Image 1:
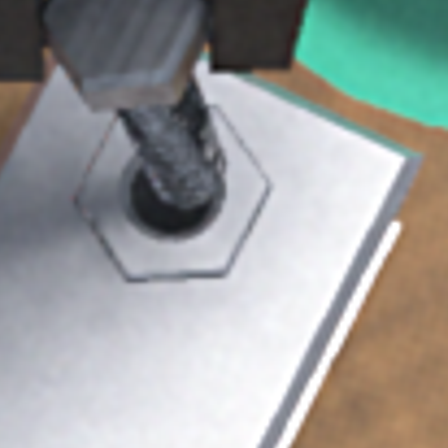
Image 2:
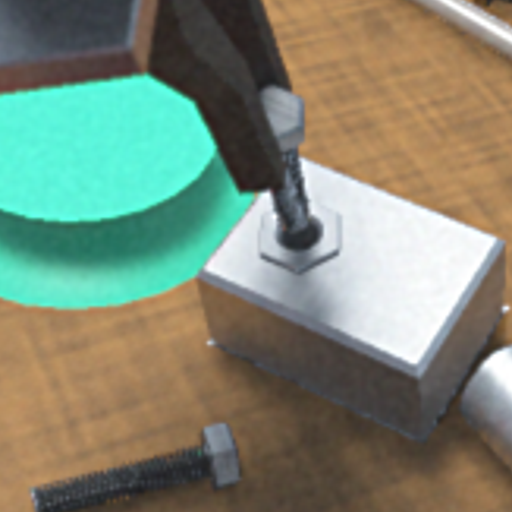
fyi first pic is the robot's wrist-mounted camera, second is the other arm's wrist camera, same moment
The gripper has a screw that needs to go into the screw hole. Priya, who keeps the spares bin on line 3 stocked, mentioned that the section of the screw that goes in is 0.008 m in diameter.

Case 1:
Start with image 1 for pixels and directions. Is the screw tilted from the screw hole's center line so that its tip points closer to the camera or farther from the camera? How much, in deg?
1° farther
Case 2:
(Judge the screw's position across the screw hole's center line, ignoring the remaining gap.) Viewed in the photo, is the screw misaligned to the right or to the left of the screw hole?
Right
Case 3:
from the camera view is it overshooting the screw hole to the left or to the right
to the right
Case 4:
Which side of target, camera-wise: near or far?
Far.
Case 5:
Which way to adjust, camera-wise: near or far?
Near.
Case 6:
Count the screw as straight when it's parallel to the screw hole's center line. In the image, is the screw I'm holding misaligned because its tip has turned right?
Yes
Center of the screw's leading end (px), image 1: (188, 170)
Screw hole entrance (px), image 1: (172, 190)
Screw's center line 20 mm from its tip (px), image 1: (159, 102)
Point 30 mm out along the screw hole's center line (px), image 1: (176, 85)
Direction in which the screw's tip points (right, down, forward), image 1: [0.20, 0.10, 0.97]
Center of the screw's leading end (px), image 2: (293, 217)
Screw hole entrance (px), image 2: (299, 232)
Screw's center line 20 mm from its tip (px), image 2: (283, 170)
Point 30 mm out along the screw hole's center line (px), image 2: (285, 143)
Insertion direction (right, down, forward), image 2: [0.02, 0.62, 0.78]
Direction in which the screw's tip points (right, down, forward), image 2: [0.02, 0.50, 0.87]
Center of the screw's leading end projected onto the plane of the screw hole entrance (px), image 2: (295, 226)
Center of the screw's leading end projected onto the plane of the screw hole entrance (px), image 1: (188, 179)
